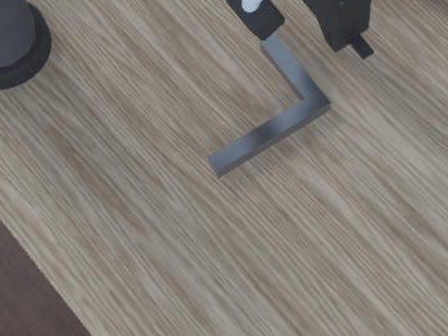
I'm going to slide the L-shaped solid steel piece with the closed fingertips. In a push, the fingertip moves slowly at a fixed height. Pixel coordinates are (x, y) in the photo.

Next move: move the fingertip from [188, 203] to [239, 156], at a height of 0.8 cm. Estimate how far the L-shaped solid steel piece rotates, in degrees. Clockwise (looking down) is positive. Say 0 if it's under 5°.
0
